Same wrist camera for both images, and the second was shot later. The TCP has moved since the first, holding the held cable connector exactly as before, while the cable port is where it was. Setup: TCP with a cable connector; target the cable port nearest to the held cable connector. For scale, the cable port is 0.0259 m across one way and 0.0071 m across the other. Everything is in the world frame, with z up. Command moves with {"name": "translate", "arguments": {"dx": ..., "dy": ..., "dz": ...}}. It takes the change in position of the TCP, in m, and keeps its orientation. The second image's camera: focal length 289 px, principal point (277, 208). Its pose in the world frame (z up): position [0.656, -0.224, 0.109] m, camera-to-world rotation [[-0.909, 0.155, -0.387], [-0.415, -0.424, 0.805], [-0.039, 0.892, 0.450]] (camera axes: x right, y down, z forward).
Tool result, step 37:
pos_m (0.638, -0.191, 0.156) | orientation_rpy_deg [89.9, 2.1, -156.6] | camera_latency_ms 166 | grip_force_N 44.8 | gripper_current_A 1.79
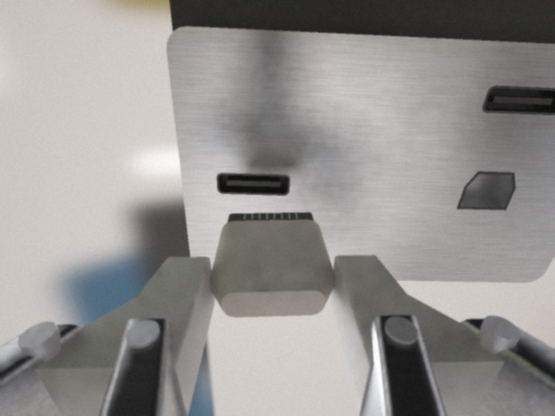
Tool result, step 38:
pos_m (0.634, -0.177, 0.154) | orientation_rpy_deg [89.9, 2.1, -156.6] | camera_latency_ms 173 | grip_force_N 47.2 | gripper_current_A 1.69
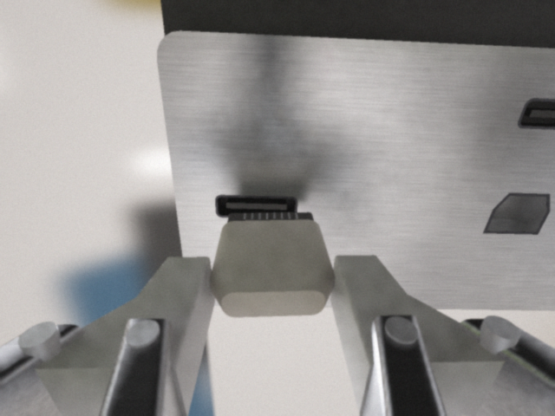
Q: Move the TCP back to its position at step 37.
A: {"name": "translate", "arguments": {"dx": 0.004, "dy": -0.014, "dz": 0.002}}

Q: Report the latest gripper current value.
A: 1.69 A

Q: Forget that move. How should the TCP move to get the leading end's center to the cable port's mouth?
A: {"name": "translate", "arguments": {"dx": 0.001, "dy": 0.011, "dz": 0.000}}
